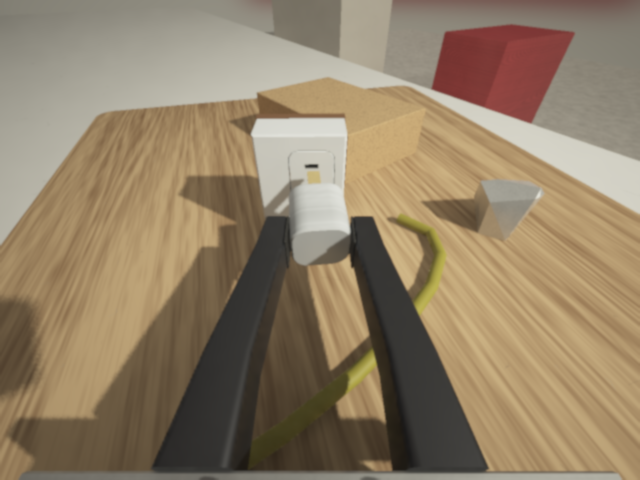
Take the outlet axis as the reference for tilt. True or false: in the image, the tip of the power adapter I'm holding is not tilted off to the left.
False
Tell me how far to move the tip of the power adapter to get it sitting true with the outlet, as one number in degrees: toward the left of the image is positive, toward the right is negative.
-5°
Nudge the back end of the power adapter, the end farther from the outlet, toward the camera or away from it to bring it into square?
Toward the camera
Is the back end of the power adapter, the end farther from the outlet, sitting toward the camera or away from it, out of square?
Away from it
